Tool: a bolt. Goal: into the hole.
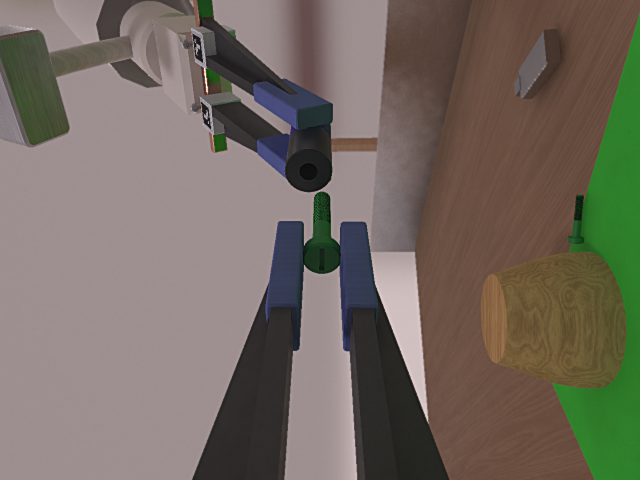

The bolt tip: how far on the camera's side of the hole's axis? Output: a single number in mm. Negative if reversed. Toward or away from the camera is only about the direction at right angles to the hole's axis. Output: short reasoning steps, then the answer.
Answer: Leading end at (322, 198), hole at (308, 171)
Gap along the axis ≈ 1.7 mm
Pushed straight in, it lands at (322, 196)
Its miss has a component of 24.1 px farther from the camera
Scale that way ≈ 2.55 px/mm
Offset = 24.1 / 2.55 = 9.5 mm
=> -9.5
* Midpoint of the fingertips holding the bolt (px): (321, 242)
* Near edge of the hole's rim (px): (308, 163)
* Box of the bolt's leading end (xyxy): [313, 191, 330, 205]
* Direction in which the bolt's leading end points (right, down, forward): [0.01, -0.55, 0.83]
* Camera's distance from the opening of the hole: 17.1 cm
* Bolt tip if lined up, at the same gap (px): (308, 173)
